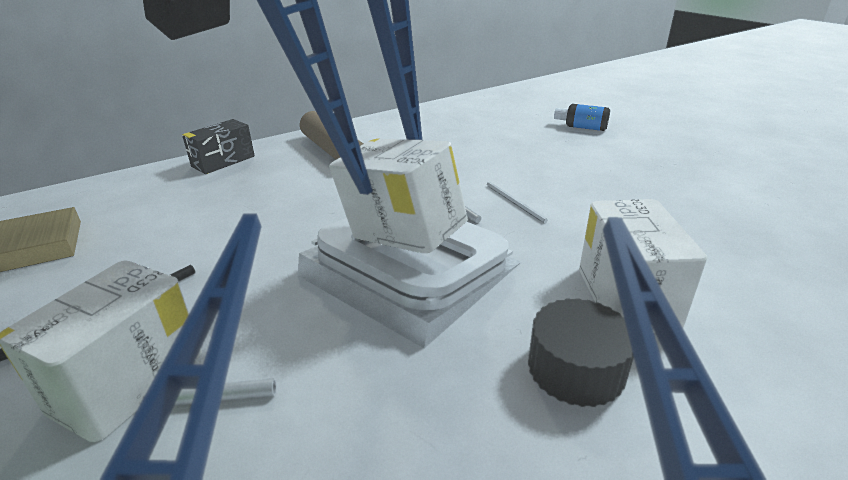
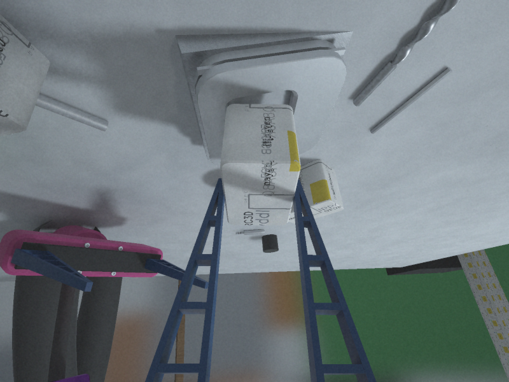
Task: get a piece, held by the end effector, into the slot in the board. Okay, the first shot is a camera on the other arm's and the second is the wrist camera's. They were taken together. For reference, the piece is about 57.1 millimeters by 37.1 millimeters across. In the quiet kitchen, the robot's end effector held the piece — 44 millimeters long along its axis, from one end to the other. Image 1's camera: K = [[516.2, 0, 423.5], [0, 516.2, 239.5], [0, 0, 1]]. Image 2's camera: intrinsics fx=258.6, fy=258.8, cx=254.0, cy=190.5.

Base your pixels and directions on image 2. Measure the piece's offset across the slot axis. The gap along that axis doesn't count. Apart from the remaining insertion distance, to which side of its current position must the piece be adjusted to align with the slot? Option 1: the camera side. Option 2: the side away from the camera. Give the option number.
2
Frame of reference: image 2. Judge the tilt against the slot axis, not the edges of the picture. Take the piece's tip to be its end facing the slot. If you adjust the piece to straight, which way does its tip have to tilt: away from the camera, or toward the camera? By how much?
Toward the camera, 15 degrees
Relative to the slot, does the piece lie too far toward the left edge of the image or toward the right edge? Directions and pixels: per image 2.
It lies too far toward the left edge.
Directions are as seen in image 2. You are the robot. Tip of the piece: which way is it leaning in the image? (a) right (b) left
a
